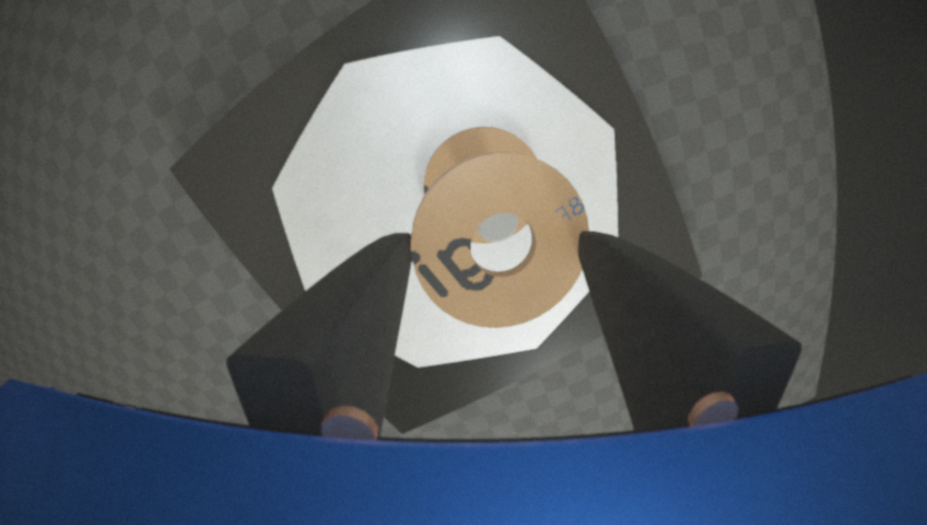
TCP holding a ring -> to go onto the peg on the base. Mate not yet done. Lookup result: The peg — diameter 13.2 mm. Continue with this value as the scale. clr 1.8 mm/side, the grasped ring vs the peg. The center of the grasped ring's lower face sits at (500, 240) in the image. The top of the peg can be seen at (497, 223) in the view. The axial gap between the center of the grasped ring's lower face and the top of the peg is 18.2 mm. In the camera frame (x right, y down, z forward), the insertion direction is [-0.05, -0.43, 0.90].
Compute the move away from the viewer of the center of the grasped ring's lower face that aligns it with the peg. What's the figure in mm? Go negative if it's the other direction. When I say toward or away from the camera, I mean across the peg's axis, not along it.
2.5

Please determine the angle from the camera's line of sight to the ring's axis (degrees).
21°

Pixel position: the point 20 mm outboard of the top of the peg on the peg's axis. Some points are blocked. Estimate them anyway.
(506, 251)

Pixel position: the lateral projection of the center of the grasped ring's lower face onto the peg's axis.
(505, 248)

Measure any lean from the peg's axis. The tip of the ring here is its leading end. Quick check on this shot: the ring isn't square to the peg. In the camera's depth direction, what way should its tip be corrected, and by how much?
Toward the camera, 5°

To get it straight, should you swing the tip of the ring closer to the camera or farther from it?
closer

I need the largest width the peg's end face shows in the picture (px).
35 px

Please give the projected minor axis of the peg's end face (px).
33 px

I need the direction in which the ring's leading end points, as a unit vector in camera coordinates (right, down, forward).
[-0.13, -0.33, 0.94]

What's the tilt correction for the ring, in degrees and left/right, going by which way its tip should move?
6° right

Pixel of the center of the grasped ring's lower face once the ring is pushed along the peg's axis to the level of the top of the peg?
(492, 217)
